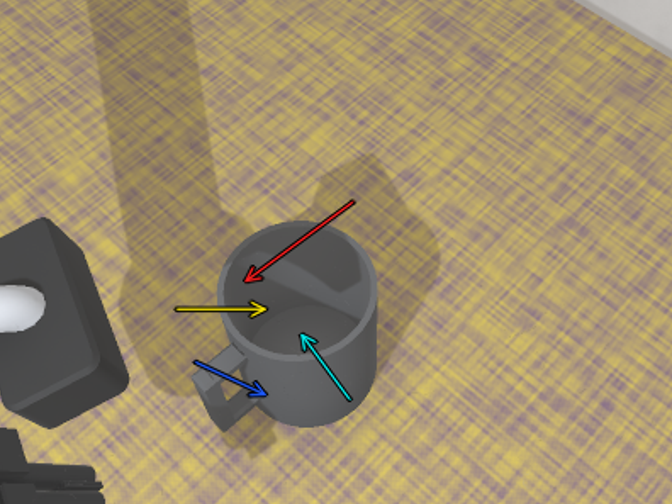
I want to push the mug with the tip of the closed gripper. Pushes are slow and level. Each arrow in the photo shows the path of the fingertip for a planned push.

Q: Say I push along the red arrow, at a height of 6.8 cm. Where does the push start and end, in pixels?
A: From (352, 202) to (246, 280)

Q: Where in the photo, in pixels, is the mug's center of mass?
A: (297, 340)

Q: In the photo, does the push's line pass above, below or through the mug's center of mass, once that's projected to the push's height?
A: Above it

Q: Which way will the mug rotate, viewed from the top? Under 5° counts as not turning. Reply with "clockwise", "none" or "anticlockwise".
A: anticlockwise
